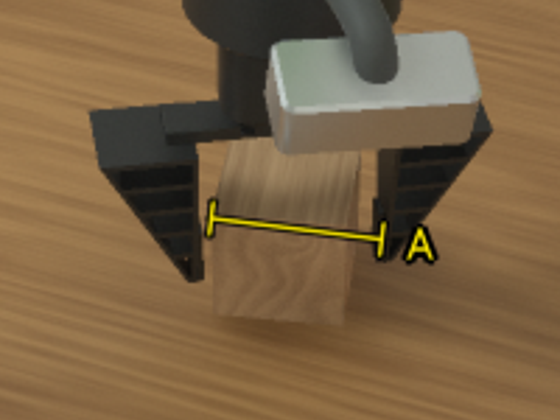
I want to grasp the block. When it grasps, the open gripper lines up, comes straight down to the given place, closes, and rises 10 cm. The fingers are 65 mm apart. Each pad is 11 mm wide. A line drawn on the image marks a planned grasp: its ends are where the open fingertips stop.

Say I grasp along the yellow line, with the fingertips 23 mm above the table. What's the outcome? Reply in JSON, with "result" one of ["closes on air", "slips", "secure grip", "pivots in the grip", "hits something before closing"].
{"result": "secure grip"}
